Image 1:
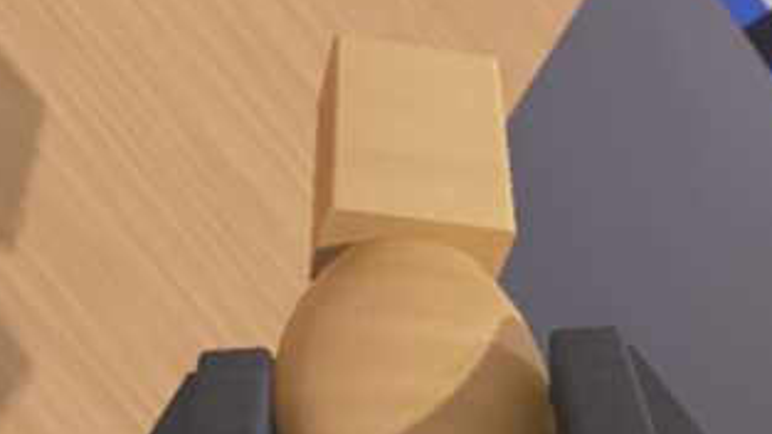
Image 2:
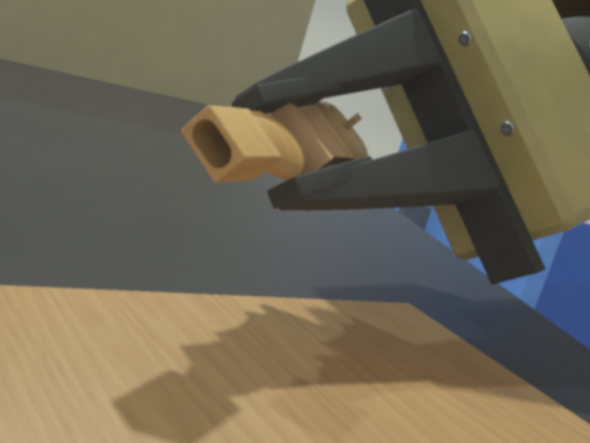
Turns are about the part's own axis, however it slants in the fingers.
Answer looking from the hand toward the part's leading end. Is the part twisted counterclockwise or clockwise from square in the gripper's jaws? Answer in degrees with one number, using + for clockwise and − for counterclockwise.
14
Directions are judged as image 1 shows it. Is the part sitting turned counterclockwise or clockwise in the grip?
Clockwise
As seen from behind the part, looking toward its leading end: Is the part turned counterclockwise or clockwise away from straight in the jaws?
Clockwise
